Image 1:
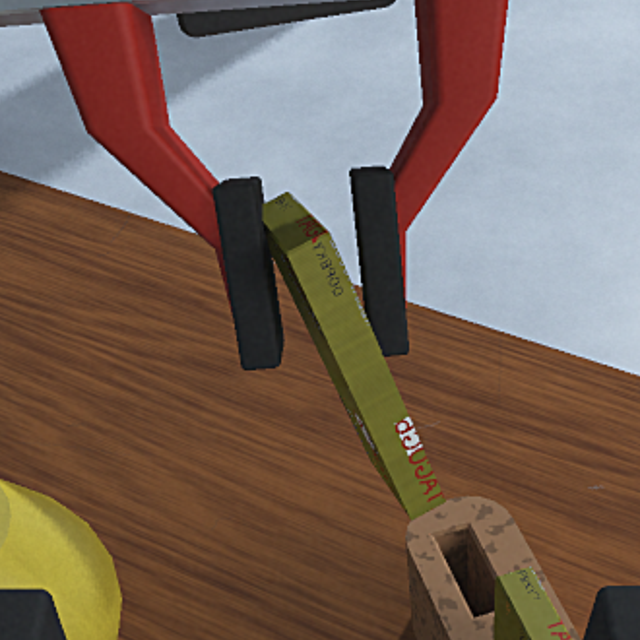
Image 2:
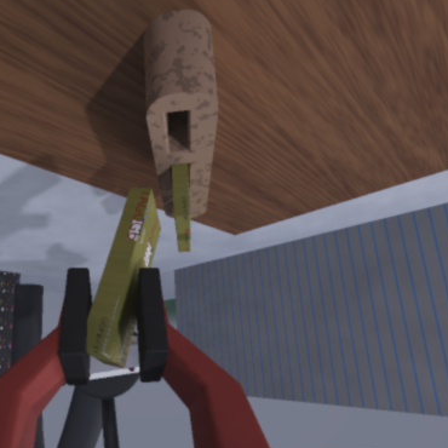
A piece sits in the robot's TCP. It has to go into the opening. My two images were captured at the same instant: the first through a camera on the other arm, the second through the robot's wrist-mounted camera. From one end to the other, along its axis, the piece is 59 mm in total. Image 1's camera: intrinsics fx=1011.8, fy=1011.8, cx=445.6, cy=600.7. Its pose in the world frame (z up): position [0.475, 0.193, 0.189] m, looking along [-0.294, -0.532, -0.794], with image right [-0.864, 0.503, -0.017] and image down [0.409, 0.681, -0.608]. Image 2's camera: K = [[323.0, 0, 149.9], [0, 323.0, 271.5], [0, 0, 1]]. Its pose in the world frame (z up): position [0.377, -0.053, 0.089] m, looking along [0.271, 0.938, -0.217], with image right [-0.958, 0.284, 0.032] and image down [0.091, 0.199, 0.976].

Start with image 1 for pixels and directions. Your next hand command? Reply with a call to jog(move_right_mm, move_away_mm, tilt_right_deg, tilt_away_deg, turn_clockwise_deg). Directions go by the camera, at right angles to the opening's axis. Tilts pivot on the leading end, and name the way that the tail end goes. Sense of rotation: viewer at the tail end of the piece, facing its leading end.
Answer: jog(13.3, 2.6, 17, -8, 4)
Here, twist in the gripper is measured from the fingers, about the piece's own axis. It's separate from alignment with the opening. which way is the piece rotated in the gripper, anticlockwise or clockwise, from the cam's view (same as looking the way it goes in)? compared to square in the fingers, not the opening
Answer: anticlockwise
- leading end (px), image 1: (407, 482)
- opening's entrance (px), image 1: (470, 568)
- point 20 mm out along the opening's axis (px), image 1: (470, 511)
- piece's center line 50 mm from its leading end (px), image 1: (309, 268)
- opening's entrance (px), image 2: (177, 134)
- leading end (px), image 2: (147, 208)
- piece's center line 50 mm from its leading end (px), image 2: (111, 331)
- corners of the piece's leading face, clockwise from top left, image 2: (132, 186), (150, 188), (160, 226), (144, 224)
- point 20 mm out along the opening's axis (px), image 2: (180, 178)
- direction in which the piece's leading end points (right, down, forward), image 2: [0.23, -0.89, 0.39]
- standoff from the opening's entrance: 32.2 mm
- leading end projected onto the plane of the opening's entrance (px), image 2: (145, 135)
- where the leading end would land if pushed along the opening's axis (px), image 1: (414, 579)
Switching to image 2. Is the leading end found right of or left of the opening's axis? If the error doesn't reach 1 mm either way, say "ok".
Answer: left
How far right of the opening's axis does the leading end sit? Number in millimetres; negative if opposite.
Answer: -13.5
